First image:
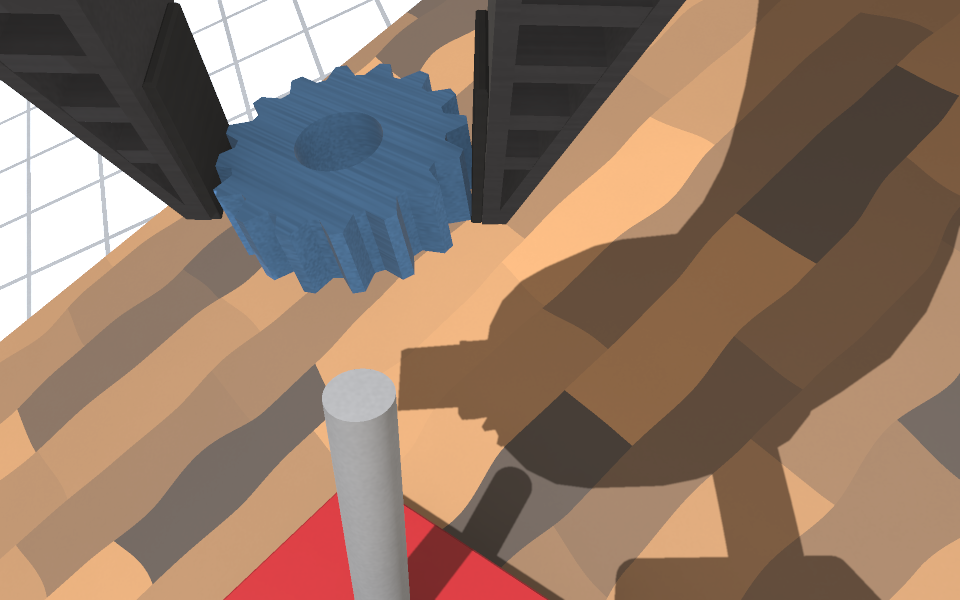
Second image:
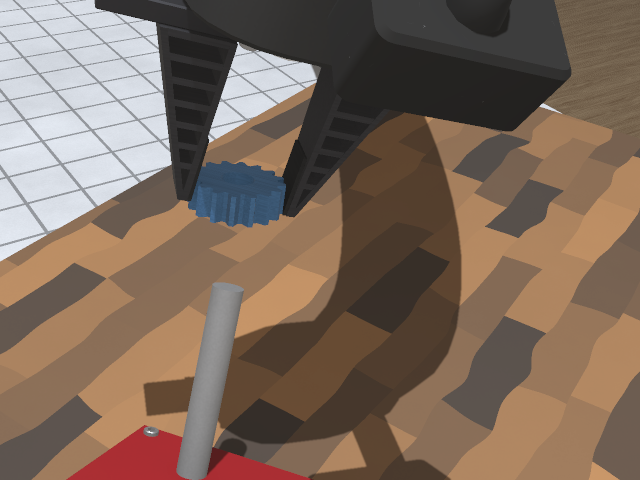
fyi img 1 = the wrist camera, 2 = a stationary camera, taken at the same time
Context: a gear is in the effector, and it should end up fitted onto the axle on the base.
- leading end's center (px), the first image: (359, 200)
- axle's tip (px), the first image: (359, 394)
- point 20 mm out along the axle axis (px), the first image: (345, 275)
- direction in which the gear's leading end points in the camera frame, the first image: [0.12, 0.61, 0.78]
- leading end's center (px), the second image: (235, 207)
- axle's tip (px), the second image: (228, 287)
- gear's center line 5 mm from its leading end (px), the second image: (236, 192)
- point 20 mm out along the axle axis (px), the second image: (240, 224)
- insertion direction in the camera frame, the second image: [-0.21, 0.96, 0.16]
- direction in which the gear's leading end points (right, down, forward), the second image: [-0.15, 0.90, 0.42]
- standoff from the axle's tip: 23.3 mm
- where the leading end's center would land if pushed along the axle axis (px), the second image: (221, 277)
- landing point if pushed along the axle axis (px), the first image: (372, 338)
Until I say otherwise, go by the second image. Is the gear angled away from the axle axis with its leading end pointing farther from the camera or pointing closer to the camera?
farther
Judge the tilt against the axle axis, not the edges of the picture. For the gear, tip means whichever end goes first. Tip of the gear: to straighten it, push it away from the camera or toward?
Toward
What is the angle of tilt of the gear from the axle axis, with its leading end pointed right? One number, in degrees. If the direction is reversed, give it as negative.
4
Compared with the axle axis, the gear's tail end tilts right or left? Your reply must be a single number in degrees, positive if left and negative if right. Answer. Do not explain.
4
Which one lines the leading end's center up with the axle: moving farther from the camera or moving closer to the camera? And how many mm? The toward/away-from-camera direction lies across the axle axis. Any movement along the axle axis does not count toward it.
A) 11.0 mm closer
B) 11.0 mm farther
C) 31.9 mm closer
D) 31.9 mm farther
A
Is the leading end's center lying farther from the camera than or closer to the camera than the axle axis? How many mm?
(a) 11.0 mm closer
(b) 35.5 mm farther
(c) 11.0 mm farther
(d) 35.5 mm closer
c
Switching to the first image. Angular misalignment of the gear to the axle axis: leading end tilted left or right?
right
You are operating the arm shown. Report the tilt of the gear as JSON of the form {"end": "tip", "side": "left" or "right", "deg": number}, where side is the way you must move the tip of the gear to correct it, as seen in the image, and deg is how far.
{"end": "tip", "side": "left", "deg": 11}
